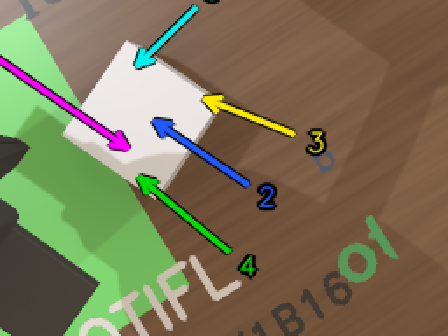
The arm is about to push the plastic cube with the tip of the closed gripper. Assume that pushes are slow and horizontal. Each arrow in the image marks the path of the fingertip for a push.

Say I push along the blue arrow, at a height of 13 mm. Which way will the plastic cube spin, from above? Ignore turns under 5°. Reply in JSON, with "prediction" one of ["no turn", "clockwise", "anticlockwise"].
{"prediction": "no turn"}

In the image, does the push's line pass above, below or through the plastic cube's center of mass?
Through it

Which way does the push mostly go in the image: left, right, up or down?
left

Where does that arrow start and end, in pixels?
From (247, 183) to (155, 121)
